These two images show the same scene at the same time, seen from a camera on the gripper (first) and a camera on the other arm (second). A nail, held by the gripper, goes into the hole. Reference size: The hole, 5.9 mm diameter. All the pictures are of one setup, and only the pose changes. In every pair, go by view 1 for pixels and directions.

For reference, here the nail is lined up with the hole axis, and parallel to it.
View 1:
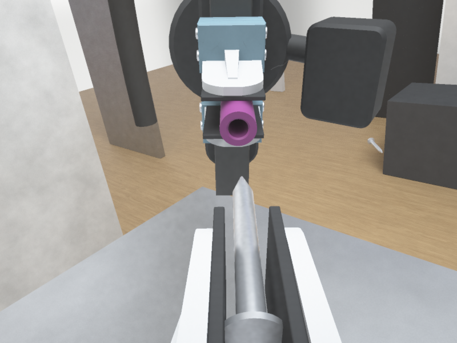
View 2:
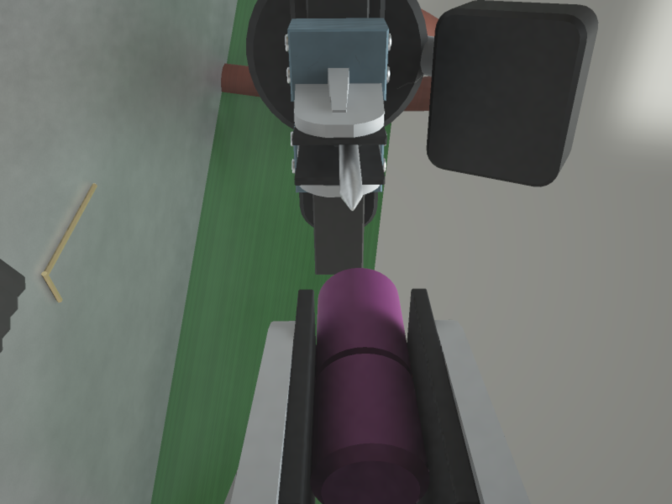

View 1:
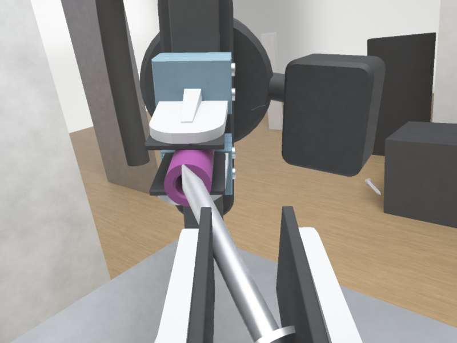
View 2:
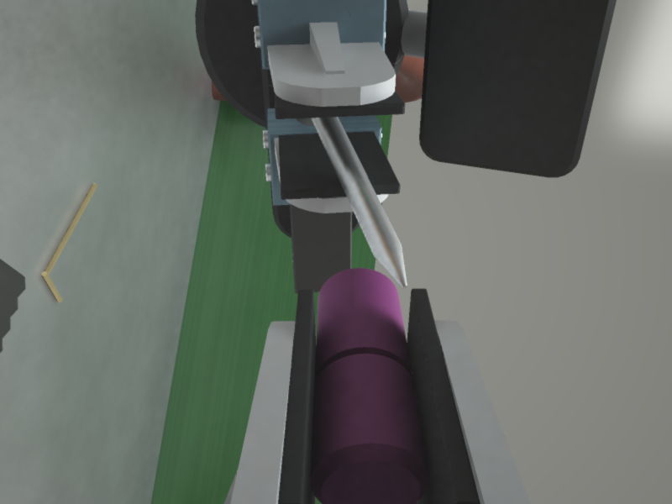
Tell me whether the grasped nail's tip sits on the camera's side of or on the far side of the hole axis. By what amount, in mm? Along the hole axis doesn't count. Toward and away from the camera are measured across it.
6.3 mm to the camera's side

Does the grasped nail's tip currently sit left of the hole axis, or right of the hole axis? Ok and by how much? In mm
2.0 mm left

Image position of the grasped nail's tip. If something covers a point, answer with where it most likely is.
[182, 165]

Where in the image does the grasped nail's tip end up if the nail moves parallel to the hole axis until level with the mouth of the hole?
[184, 158]

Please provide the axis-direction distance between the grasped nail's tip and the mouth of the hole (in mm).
3.7

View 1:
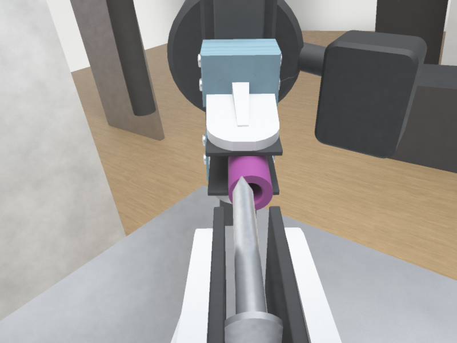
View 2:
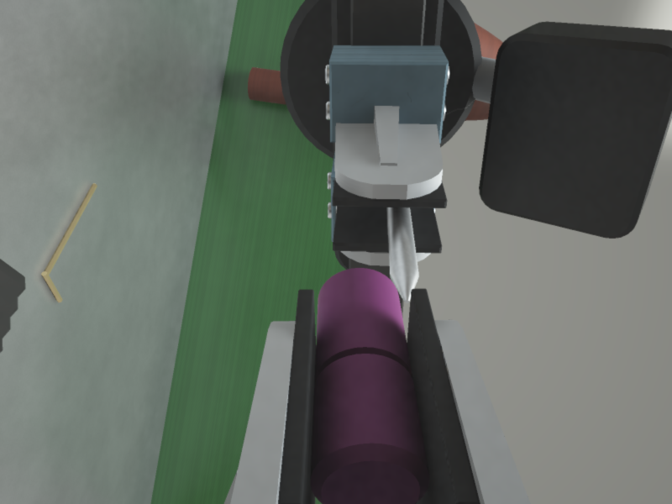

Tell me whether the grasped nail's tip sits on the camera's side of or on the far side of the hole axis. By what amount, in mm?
7.1 mm to the camera's side

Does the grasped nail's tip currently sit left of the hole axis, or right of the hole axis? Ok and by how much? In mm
1.8 mm left

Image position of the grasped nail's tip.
[241, 177]

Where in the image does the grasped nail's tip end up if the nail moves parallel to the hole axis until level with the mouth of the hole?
[241, 170]

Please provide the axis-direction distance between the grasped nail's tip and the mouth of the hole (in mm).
3.0

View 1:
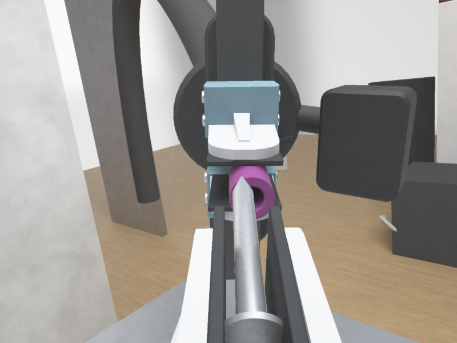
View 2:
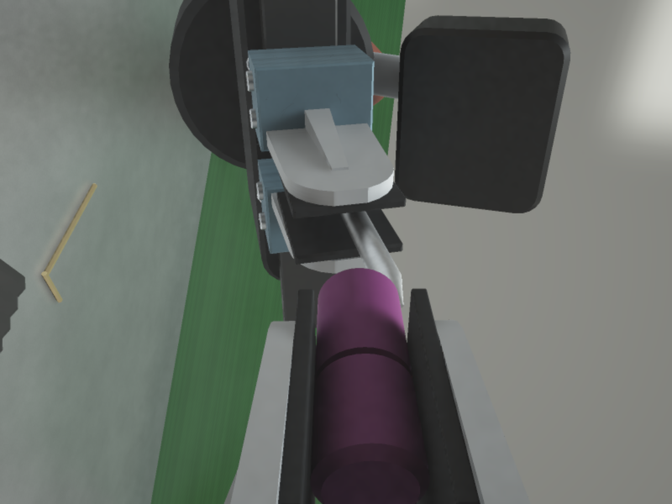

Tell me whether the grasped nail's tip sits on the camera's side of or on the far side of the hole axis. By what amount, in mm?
6.3 mm to the camera's side

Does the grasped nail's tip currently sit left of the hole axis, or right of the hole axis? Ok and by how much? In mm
1.7 mm left

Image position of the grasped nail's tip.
[241, 177]

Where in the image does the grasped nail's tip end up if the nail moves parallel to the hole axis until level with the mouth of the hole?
[241, 174]

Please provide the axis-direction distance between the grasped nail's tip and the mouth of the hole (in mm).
2.2

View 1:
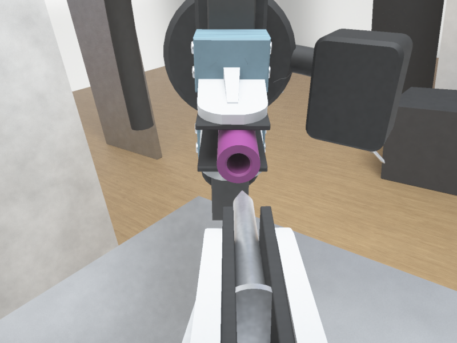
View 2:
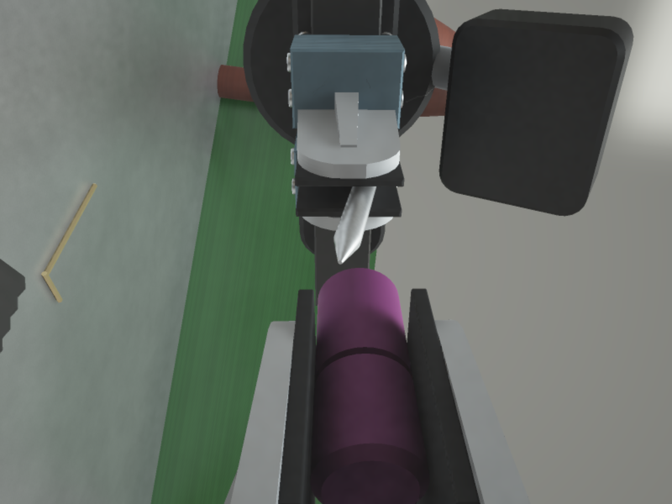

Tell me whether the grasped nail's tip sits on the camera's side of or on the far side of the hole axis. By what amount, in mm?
2.4 mm to the far side

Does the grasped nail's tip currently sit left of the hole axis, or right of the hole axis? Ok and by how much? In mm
0.4 mm right

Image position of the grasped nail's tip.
[242, 192]

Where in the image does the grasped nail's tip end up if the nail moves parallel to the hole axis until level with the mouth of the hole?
[240, 172]

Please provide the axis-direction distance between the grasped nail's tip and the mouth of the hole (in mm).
8.7

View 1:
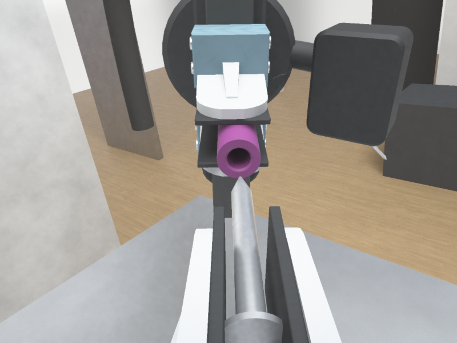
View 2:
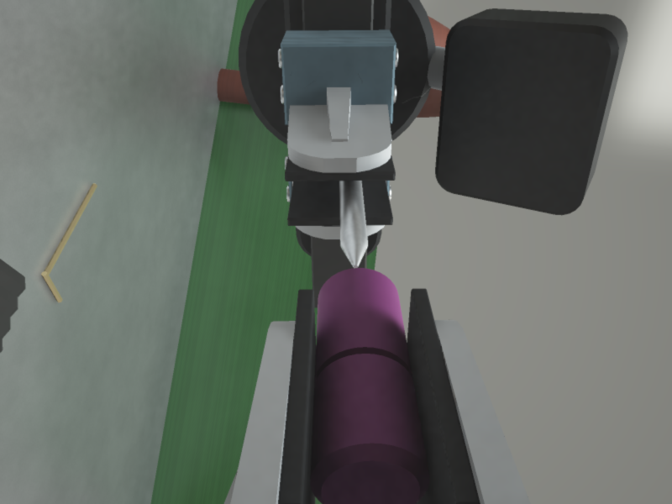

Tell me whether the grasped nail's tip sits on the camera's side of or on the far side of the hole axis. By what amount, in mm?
0.1 mm to the far side

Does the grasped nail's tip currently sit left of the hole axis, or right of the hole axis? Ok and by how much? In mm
0.0 mm

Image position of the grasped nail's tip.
[240, 177]

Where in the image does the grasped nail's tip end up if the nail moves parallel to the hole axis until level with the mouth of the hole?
[239, 159]

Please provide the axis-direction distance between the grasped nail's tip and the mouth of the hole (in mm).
8.4
